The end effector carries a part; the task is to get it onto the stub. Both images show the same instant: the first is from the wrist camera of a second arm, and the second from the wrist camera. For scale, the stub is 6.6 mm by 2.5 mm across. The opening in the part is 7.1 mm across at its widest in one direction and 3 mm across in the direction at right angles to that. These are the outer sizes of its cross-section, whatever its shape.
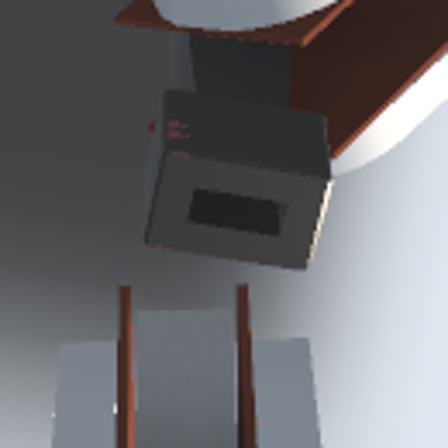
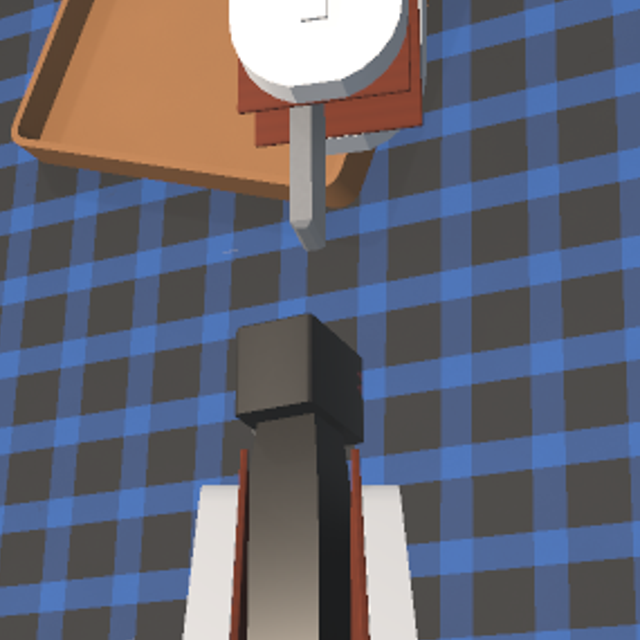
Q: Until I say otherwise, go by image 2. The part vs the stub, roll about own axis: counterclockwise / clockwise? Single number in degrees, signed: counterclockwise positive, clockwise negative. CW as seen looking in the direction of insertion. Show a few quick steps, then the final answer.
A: Across its leading end, its midline runs from (263, 349) to (339, 334)
Matched to the stub, that would run from (259, 346) to (341, 338)
So it's rolled about 12° counterclockwise
Answer: 12
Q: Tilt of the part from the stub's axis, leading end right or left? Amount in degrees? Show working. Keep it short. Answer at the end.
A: Leading end at (300, 342)
20 mm back along its center line: (300, 528)
If it were straight, that would be at (300, 528)
The difference has a component of 0.0 px right
At about 10.18 px/mm, that's 0.0 / 10.18 = 0.0 mm
Its back end leans asin(0.0 / 20) = 0° that way
Answer: 0°
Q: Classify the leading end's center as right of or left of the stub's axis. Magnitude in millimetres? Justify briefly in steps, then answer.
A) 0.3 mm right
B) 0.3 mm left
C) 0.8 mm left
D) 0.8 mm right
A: Leading end at (300, 342), stub at (307, 239)
Gap along the axis ≈ 14.0 mm
Pushed straight on, it lands at (300, 221)
Its miss has a component of 7.1 px left
Scale that way ≈ 9.33 px/mm
Offset = 7.1 / 9.33 = 0.8 mm
Answer: C
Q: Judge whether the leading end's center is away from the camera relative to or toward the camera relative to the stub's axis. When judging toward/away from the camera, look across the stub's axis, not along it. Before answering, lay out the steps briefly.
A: Image 2: leading end at (300, 342), stub at (307, 239)
Image 1: leading end at (237, 212), stub at (184, 319)
Let g be the gap along the axis, d the offset away from image 2's camera, and s the offset to the right in image 2
s ≈ -0.8 mm
In image 2 it looks 10.6 mm out along the axis: 0.89 g + 0.46 d = 10.6
In image 1 it looks 4.1 mm across the axis (right is positive): -0.97 d - 0.24 s = 4.1
Solving: g = 14.0 mm, d = -4.0 mm
Answer: toward
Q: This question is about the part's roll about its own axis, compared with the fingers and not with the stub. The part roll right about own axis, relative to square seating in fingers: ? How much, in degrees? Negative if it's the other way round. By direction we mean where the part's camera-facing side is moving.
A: -26
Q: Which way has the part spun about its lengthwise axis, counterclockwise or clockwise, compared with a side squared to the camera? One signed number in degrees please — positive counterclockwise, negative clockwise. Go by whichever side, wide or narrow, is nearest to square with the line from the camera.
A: 26
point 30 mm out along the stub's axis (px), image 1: (180, 113)
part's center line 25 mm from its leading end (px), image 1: (229, 57)
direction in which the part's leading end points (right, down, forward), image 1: [0.01, 0.52, -0.85]
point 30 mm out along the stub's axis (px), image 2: (308, 502)
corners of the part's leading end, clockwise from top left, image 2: (234, 326), (312, 310), (364, 357), (290, 371)
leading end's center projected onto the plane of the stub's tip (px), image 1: (242, 315)
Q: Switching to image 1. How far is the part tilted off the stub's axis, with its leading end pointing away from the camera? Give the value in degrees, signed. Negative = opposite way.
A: 0
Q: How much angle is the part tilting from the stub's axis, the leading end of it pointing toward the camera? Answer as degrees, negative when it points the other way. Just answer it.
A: 0
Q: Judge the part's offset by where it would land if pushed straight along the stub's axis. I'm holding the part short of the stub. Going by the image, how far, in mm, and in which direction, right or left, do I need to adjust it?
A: 4.1 mm, left
